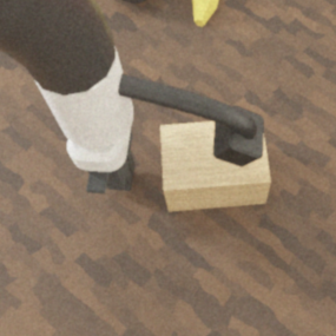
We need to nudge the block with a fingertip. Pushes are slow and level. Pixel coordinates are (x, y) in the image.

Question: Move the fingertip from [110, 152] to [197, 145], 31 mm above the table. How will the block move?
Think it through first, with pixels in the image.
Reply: In the image, it goes mostly right.
The center of mass is at [214, 165].
The push's line passes above the center of mass.
Pushing right, above the center of mass, turns it clockwise.
Answer: It slides, and turns clockwise by about 20° (seen from above).
